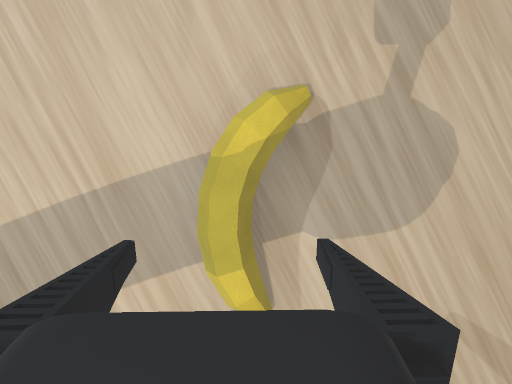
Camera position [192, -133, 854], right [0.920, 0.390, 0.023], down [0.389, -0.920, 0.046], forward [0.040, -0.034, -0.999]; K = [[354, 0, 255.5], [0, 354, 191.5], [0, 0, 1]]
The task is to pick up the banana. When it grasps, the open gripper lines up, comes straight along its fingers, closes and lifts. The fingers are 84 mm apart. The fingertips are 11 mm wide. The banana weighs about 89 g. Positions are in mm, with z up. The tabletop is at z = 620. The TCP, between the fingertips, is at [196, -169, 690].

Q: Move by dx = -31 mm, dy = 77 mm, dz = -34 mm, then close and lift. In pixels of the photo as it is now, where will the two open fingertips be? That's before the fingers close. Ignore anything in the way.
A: [155, 87] and [307, 87]

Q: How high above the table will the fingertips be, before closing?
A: 36 mm

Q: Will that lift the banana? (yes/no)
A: no
